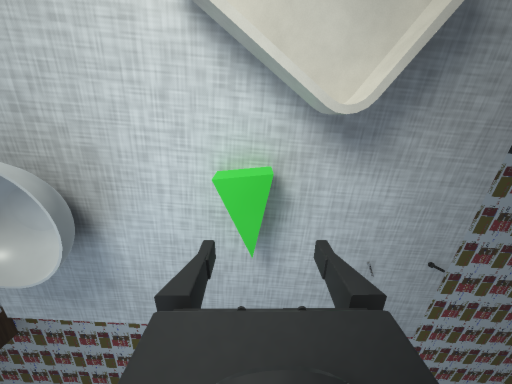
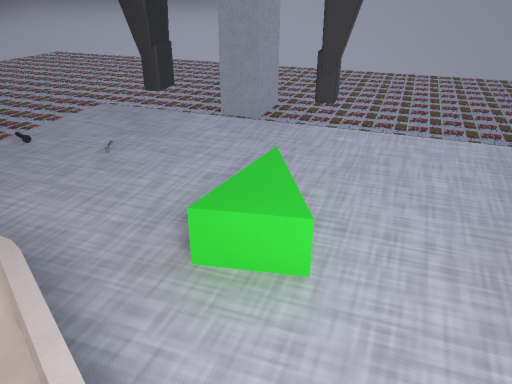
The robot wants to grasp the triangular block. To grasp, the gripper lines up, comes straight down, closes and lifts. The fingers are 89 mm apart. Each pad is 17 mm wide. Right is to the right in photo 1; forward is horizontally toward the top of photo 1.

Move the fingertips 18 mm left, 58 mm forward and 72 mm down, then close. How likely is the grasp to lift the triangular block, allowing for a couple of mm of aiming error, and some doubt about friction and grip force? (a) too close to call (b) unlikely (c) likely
a

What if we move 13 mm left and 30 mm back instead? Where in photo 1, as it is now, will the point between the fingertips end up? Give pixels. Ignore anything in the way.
(250, 276)

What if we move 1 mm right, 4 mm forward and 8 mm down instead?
(265, 240)

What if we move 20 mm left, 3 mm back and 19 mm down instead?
(243, 240)

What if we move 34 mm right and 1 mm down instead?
(302, 248)
